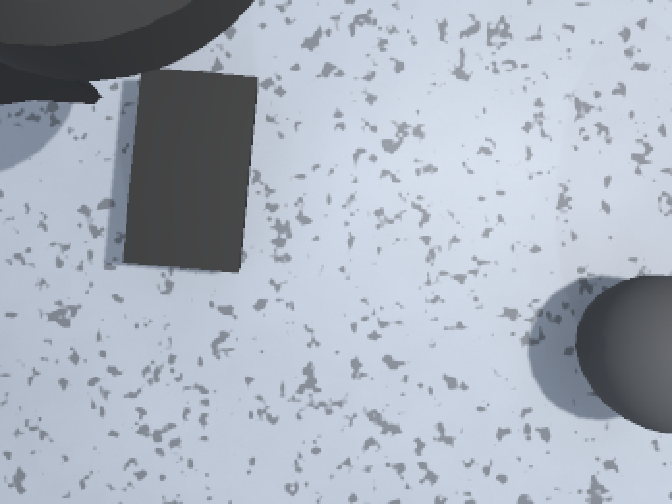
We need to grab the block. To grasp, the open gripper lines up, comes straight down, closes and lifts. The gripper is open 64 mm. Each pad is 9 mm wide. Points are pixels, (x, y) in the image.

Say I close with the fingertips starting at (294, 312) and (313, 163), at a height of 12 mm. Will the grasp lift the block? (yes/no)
no
